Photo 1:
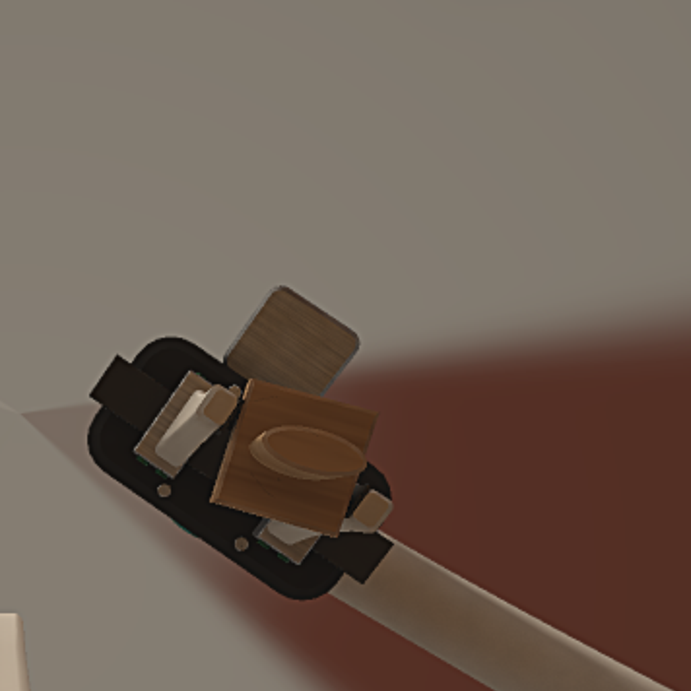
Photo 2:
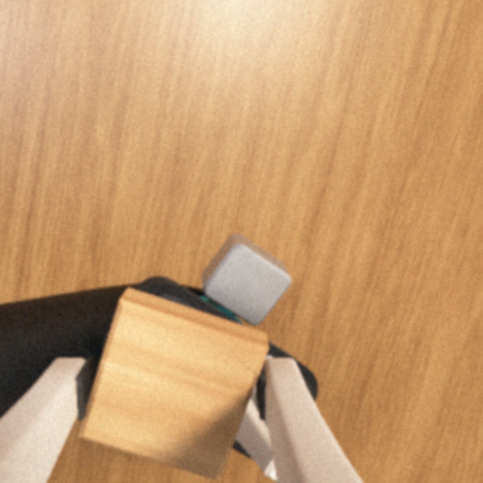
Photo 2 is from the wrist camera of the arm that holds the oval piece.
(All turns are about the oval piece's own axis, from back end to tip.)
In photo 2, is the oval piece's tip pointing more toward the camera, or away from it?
away

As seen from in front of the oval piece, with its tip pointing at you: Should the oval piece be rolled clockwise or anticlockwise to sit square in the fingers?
clockwise

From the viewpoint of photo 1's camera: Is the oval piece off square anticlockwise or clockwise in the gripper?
anticlockwise
